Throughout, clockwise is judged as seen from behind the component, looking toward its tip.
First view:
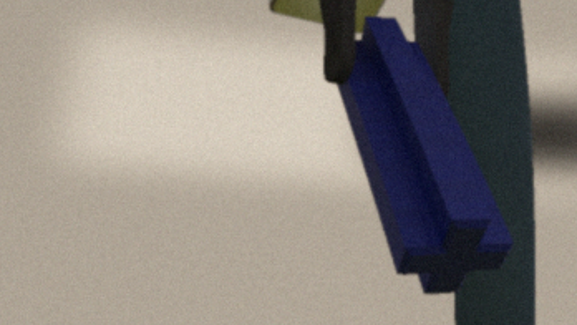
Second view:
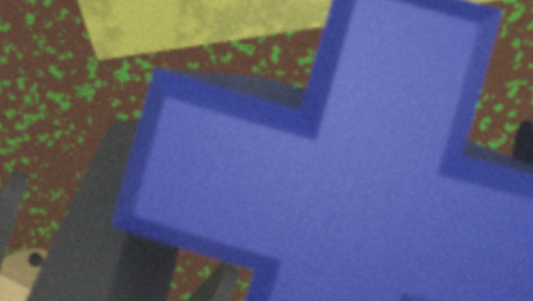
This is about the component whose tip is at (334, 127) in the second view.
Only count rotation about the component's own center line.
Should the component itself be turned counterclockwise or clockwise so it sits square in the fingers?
counterclockwise

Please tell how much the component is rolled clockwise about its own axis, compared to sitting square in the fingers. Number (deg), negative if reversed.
16
